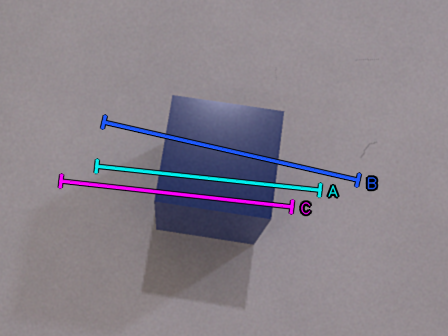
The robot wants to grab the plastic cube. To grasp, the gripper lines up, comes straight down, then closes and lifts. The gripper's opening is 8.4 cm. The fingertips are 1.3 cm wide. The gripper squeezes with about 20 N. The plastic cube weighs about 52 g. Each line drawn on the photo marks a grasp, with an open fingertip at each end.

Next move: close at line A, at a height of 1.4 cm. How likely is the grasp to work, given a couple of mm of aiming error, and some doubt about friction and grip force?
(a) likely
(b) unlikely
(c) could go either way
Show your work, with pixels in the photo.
Open fingertips: (96, 166) and (319, 190)
Way in: clear.
The fingers overlap it by 2.4 cm from their tips.
Width at the pads: 3.8 cm
Once gripped, the pads press on it head-on.
Weight: about 52 g
Center of mass: (215, 174), 0.1 cm horizontally from the middle of where it's gripped
The pads can hold that.
Answer: a
